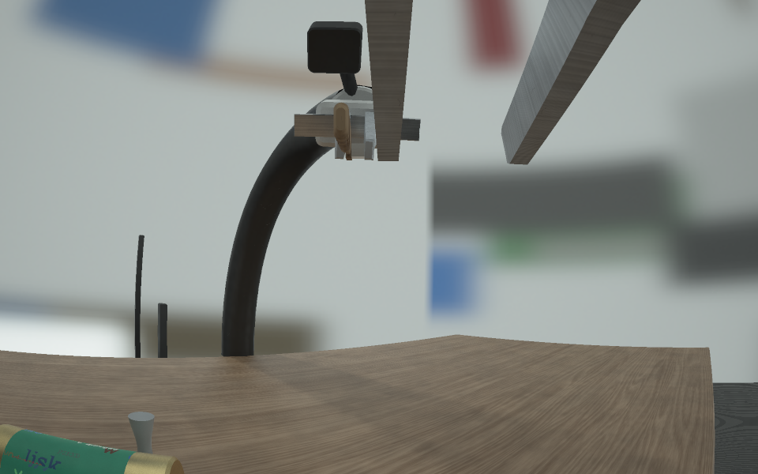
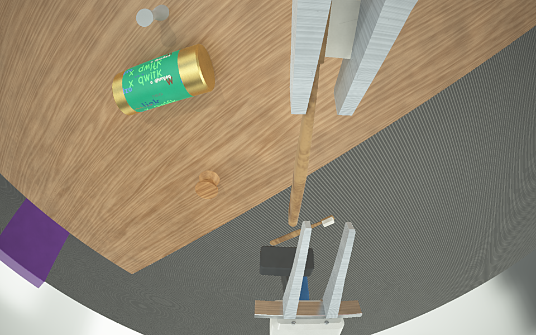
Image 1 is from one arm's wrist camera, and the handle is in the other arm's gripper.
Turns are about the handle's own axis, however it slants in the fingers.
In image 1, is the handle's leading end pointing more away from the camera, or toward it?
Toward
